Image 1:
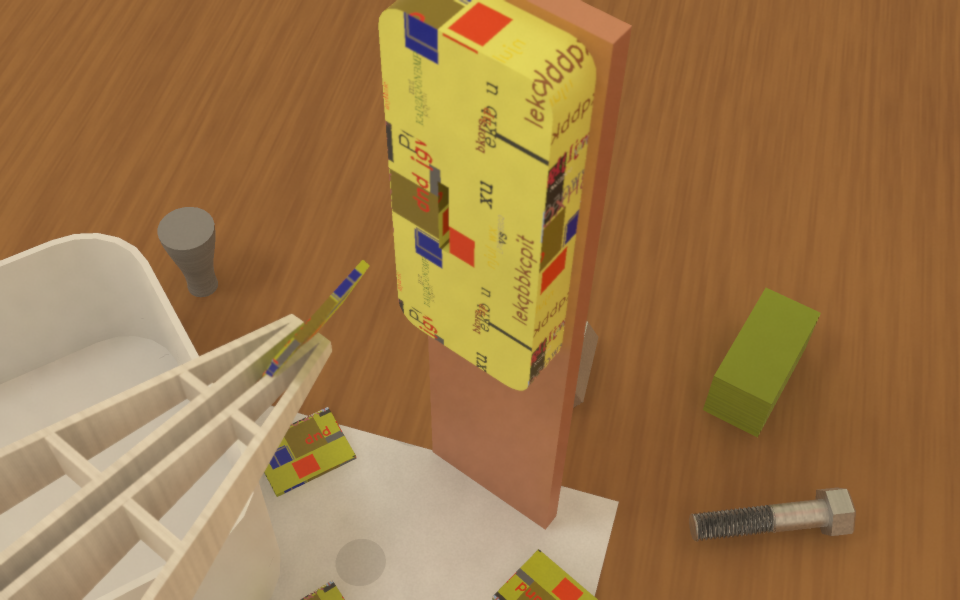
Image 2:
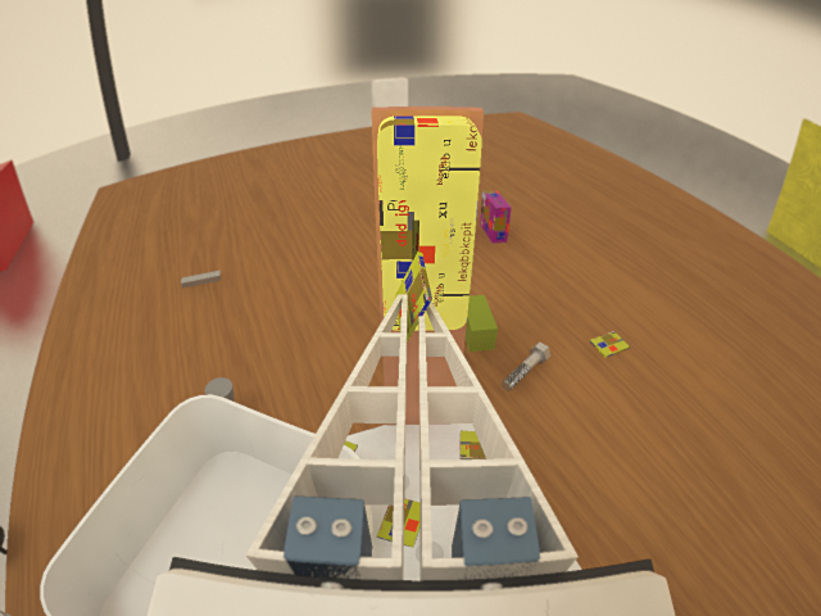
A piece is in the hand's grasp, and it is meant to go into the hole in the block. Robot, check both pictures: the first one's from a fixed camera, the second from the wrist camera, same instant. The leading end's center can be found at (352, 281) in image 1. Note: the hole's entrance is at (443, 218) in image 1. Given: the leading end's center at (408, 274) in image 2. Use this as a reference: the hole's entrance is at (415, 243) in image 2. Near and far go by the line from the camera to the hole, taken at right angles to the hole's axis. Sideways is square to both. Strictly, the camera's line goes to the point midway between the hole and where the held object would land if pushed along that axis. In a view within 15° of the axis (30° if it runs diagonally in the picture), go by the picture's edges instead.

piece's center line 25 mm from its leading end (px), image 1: (285, 357)
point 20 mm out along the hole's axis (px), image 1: (391, 270)
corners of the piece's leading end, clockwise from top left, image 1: (363, 259), (370, 265), (343, 302), (336, 297)
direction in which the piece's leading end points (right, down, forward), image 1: [0.54, -0.68, 0.50]
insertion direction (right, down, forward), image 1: [0.60, -0.64, 0.48]
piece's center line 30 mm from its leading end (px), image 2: (415, 319)
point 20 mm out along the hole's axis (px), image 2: (417, 265)
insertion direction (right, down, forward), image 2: [-0.02, -0.62, 0.78]
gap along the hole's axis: 28.9 mm
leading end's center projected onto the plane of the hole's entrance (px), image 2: (407, 240)
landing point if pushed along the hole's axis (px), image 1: (430, 207)
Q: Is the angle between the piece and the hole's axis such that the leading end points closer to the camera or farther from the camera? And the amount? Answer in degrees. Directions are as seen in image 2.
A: closer, 1°
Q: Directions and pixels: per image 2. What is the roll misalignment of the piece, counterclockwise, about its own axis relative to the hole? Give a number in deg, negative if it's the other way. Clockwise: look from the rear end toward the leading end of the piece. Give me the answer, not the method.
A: -24
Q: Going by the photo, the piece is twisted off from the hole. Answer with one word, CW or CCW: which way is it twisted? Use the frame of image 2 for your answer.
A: CW
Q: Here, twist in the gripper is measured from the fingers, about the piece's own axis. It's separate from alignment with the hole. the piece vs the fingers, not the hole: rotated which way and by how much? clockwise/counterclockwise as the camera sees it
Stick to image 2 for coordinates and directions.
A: clockwise, 24°
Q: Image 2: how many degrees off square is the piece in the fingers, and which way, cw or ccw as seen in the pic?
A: 24° cw
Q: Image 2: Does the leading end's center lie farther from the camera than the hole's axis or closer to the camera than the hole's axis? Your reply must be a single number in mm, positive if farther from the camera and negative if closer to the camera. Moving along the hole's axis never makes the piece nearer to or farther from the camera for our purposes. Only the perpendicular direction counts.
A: -1.5
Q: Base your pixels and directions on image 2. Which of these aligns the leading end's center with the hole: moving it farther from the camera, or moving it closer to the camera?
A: farther
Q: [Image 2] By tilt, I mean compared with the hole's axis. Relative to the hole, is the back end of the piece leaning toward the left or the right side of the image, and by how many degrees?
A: Toward the right side, 4 degrees
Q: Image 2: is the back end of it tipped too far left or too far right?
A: right
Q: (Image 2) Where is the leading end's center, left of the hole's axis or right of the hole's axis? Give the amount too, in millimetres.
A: left, 4.1 mm
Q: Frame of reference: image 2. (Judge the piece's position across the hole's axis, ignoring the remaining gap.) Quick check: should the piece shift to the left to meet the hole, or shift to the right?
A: It should shift to the right.
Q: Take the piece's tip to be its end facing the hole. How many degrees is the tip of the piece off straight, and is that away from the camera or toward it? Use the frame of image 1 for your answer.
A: 2°, away from the camera
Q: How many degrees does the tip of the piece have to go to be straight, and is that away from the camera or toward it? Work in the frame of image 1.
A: 2°, toward the camera
